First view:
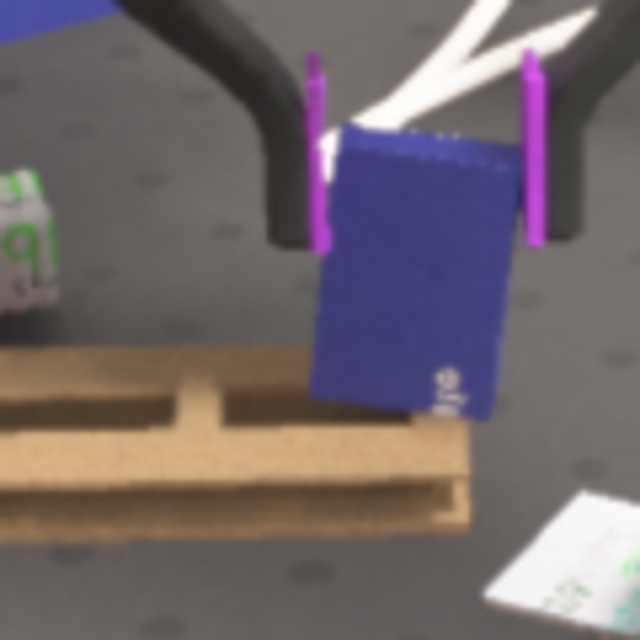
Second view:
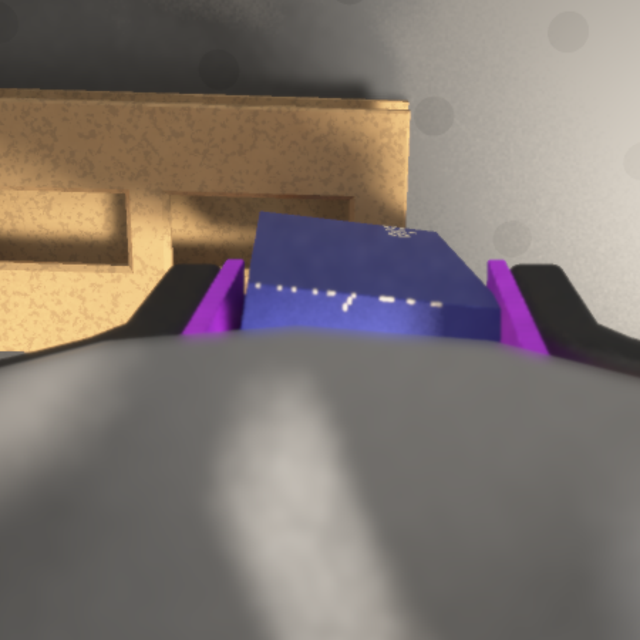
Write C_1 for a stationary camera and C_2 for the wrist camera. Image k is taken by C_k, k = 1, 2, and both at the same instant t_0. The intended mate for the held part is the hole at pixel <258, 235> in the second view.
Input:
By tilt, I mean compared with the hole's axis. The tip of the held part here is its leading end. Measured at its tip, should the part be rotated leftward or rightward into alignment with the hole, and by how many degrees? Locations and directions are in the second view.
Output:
Rightward, 4.9°
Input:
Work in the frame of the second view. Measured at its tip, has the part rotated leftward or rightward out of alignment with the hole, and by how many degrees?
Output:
Leftward, 4.9°
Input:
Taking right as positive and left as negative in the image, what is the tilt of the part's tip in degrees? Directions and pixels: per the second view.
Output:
-4.9°
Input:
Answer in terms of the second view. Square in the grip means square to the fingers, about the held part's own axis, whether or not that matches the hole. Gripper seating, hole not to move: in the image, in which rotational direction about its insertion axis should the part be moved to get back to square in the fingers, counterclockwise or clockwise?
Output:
Counterclockwise
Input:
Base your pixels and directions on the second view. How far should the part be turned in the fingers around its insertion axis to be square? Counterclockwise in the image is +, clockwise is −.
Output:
8.2°
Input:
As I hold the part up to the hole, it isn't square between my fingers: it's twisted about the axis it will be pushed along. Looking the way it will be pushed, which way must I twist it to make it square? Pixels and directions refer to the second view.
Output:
Counterclockwise
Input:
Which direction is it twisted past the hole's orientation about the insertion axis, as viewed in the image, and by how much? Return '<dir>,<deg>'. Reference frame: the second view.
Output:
clockwise,6.9
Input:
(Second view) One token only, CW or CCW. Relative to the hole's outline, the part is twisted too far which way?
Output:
CW
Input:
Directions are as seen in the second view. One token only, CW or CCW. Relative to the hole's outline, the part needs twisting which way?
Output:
CCW
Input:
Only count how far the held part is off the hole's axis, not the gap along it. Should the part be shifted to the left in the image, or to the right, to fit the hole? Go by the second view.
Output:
It should be shifted to the left.
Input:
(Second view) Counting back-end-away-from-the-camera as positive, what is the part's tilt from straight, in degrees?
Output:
-8.9 degrees
